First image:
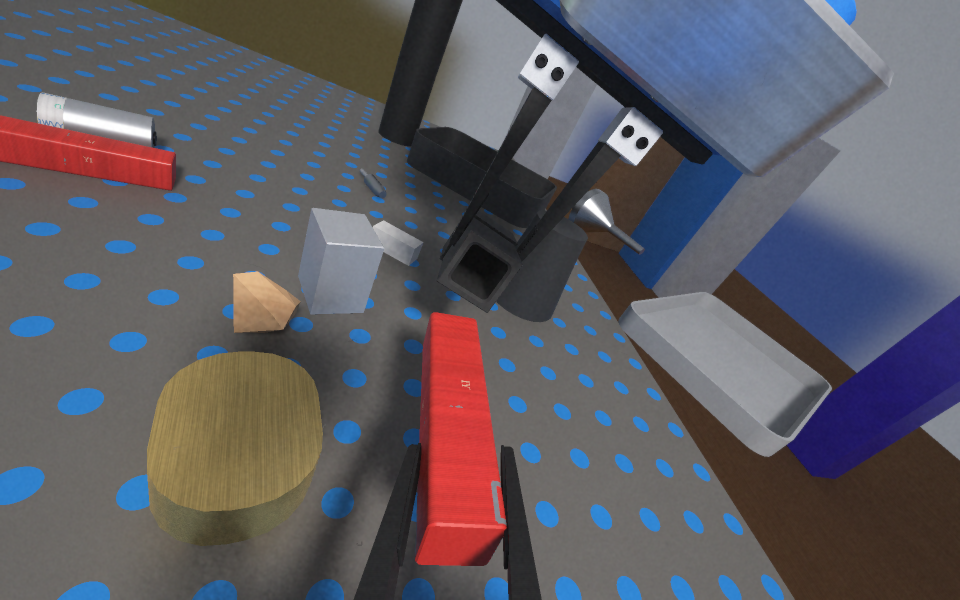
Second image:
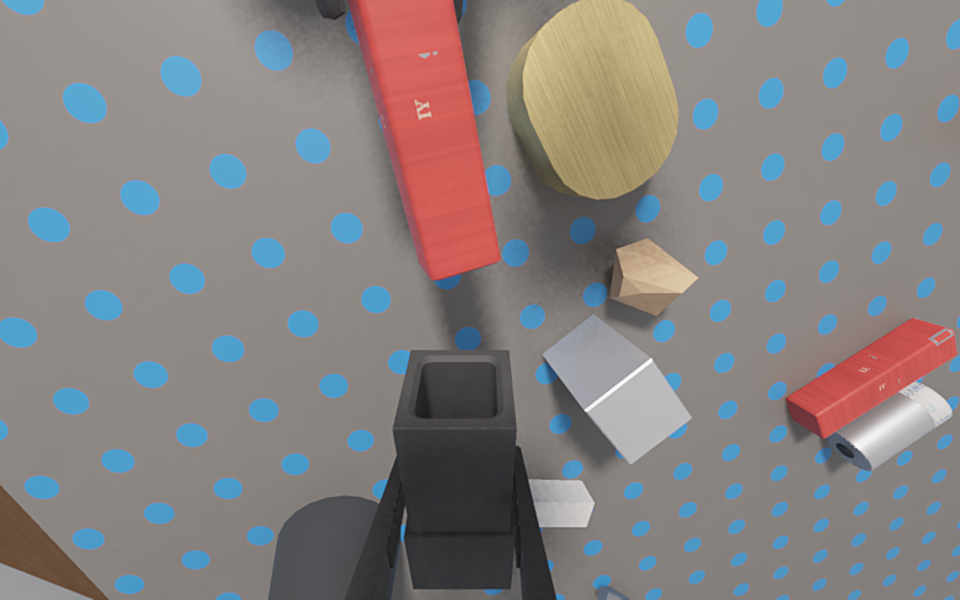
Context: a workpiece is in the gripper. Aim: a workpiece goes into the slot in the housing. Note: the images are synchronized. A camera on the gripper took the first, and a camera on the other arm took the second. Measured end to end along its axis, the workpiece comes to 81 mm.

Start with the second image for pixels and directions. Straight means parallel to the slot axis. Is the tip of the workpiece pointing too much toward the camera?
Yes
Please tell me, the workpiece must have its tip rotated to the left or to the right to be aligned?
To the left.
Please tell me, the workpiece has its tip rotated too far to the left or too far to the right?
Too far to the right.
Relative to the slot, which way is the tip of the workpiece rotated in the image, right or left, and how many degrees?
Right, 11 degrees
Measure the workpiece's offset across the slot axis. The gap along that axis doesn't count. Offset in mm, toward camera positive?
-22.1 mm
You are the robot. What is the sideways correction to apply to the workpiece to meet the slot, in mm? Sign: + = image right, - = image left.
-1.4 mm
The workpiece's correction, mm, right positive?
-1.4 mm
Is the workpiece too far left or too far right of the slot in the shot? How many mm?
Right, 1.4 mm
